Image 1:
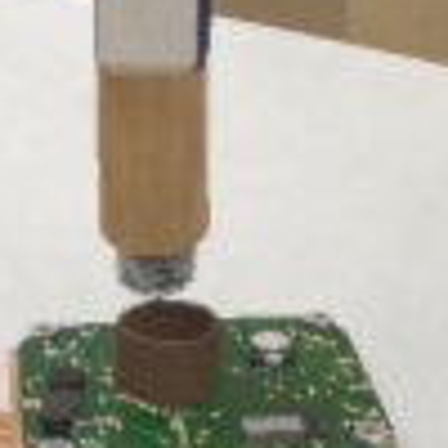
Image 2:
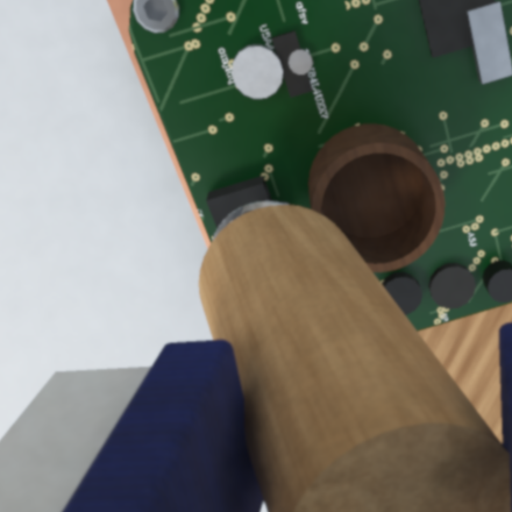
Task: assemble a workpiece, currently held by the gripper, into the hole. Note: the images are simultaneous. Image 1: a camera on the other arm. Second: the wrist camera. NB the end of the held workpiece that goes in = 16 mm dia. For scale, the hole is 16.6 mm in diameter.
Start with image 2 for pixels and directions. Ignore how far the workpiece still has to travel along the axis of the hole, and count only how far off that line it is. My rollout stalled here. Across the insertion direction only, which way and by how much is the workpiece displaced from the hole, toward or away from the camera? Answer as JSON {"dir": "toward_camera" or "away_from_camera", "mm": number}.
{"dir": "away_from_camera", "mm": 3.2}
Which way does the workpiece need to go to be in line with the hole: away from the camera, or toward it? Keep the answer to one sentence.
It needs to go toward the camera.
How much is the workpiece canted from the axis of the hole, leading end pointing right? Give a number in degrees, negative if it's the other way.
-11
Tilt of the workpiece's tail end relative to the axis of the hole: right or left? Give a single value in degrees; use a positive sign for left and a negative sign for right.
-11
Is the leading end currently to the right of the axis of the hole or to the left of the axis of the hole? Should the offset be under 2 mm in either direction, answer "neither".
left
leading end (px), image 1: (155, 275)
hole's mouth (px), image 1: (168, 321)
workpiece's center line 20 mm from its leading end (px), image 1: (153, 186)
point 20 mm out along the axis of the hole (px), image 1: (170, 220)
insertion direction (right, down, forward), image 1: [-0.04, 0.84, 0.53]
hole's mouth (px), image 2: (379, 210)
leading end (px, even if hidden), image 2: (264, 252)
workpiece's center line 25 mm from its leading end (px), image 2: (302, 325)
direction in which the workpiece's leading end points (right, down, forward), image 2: [-0.31, -0.43, 0.85]
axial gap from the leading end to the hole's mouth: 1.5 mm
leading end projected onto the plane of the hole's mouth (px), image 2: (264, 248)
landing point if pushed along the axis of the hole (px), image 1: (155, 282)
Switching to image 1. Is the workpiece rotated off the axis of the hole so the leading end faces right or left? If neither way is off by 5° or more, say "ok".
ok
